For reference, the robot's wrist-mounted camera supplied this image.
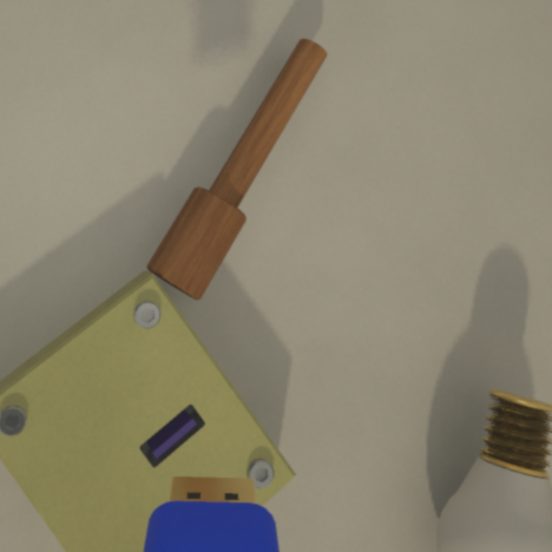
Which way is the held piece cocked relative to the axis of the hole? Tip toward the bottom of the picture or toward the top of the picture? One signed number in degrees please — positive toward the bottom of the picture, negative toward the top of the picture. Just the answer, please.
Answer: -10

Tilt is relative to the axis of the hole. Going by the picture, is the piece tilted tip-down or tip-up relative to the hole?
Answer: tip-up

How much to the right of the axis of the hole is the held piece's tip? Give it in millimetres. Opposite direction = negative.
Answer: 0

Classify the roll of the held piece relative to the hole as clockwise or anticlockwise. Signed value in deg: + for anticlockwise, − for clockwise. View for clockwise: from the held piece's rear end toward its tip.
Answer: -37

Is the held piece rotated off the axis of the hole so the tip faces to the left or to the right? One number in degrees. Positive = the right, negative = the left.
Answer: +13
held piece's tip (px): (212, 491)
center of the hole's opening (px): (172, 435)
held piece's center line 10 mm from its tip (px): (212, 529)
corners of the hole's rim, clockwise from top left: (138, 447), (191, 402), (206, 424), (153, 469)
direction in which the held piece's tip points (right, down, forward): [0.01, 0.00, 1.00]
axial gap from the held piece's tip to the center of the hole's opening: 34 mm
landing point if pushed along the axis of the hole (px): (173, 435)
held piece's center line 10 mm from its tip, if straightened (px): (228, 514)
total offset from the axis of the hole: 0 mm
